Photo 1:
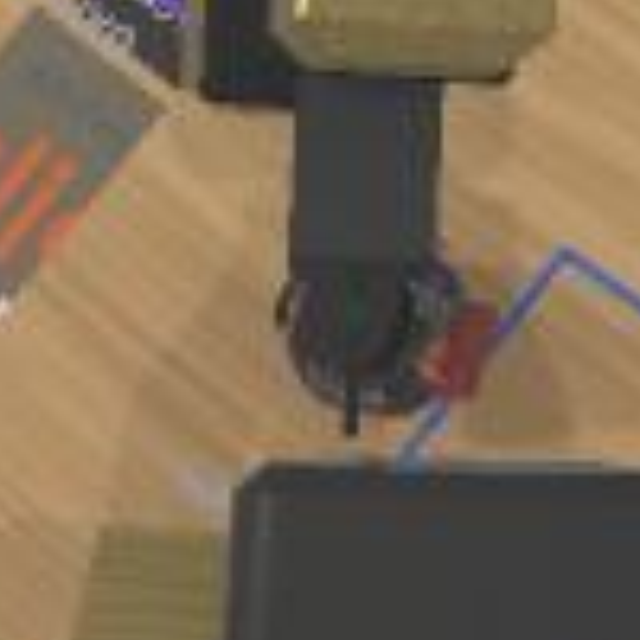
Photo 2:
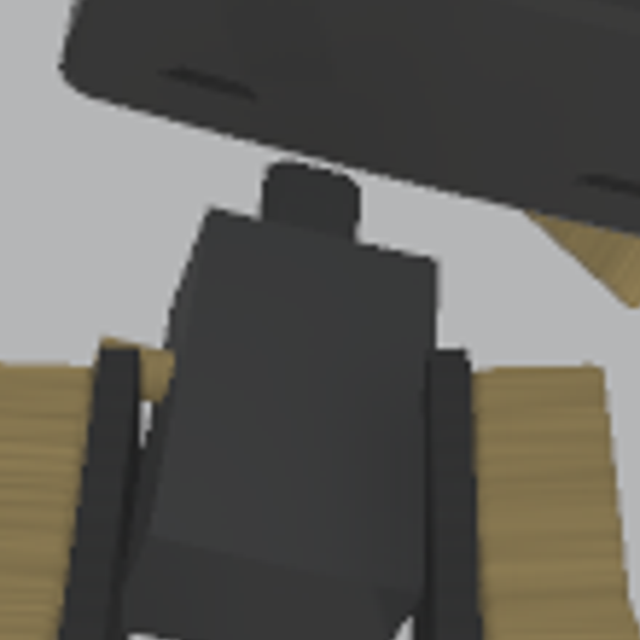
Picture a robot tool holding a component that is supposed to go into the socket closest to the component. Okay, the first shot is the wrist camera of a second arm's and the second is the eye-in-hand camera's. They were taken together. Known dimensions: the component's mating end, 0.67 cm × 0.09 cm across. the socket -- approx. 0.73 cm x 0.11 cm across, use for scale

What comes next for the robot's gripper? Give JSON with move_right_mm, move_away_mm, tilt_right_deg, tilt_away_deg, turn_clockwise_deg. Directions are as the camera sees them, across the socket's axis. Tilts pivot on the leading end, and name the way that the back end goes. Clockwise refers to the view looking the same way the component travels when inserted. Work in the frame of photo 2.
{"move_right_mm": -7.2, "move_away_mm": -6.2, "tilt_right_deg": 2, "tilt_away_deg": 1, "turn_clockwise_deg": 3}
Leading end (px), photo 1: [349, 436]
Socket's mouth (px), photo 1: [416, 458]
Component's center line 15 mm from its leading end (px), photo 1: [363, 206]
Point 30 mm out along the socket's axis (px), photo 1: [437, 23]
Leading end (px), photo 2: [315, 171]
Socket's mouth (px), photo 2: [212, 82]
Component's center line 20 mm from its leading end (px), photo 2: [291, 389]
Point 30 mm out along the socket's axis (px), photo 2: [170, 427]
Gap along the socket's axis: 1 mm
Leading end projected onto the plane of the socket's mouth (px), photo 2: [316, 159]
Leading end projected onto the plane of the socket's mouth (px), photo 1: [348, 456]

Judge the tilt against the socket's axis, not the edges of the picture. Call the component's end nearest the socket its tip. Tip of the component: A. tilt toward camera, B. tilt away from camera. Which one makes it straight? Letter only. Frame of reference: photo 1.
B

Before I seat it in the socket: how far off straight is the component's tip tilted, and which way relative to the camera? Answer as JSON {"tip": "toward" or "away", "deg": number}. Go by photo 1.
{"tip": "toward", "deg": 2}
